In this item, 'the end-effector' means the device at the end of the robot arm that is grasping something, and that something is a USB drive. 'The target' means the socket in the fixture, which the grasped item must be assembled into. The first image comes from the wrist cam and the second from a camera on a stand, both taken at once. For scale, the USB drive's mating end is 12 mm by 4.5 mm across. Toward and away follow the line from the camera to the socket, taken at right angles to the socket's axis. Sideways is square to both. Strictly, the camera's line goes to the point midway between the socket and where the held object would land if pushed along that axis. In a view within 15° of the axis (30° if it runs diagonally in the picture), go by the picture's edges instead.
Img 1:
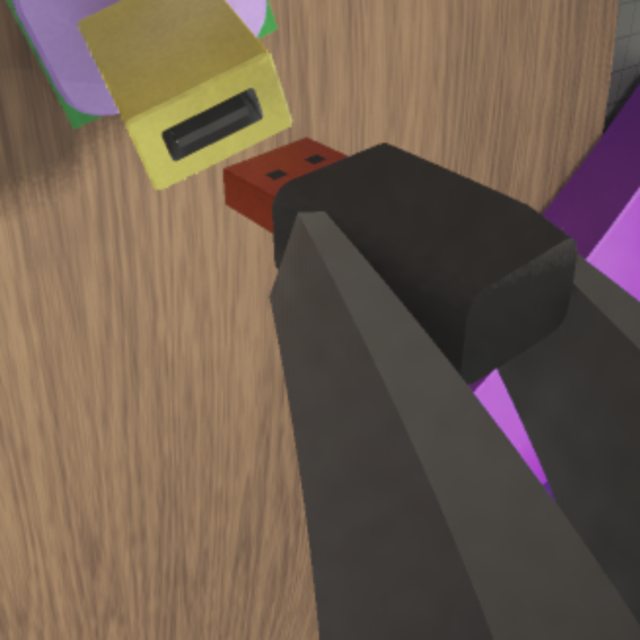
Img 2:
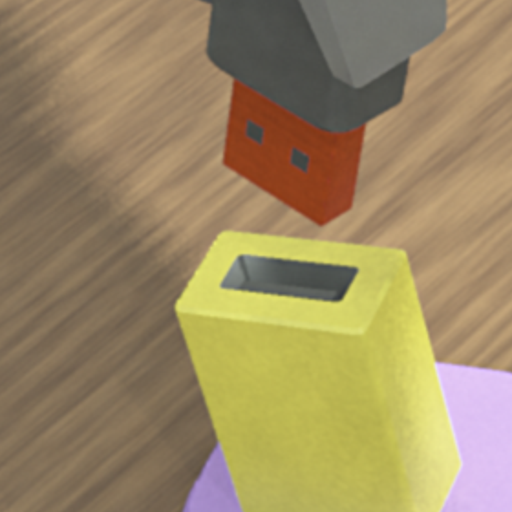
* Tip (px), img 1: (266,170)
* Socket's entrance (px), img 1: (213,125)
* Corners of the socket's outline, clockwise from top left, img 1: (159,132), (253,86), (264,118), (173,163)
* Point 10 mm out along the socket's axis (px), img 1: (241,172)
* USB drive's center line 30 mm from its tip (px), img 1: (459,275)
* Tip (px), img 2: (285,187)
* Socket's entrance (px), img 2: (288,277)
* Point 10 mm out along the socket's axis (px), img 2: (263,194)
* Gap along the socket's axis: 11.2 mm
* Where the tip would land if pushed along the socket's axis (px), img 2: (313,282)
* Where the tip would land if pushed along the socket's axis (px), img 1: (232,116)
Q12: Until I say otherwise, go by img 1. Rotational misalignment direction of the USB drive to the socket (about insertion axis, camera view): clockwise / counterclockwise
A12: clockwise
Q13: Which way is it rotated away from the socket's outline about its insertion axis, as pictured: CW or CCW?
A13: CW
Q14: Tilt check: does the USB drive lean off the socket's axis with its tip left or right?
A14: Left
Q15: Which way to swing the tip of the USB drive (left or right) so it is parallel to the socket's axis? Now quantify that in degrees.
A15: Right, 19°
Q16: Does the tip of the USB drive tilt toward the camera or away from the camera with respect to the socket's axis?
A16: Away
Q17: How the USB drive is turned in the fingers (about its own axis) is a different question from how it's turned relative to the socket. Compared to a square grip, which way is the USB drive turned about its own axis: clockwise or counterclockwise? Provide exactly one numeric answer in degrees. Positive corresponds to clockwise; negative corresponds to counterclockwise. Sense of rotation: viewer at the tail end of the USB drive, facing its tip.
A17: -13
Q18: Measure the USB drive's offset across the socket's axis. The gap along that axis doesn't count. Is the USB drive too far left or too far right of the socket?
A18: right
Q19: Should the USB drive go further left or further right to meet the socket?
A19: left
